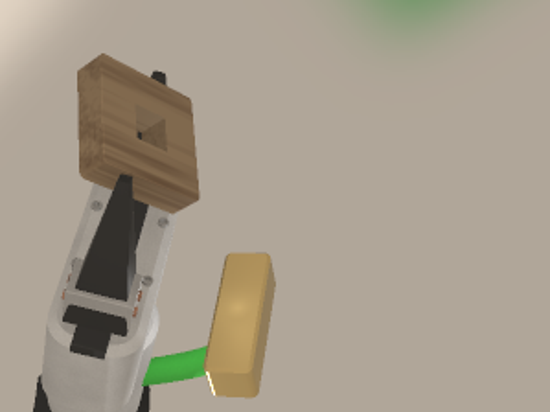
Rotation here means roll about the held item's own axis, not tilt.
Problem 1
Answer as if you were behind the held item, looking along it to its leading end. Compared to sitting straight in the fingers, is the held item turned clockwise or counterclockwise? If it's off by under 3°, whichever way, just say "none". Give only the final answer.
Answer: Clockwise

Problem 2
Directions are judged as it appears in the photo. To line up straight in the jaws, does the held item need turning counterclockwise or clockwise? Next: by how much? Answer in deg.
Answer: Clockwise, 20°
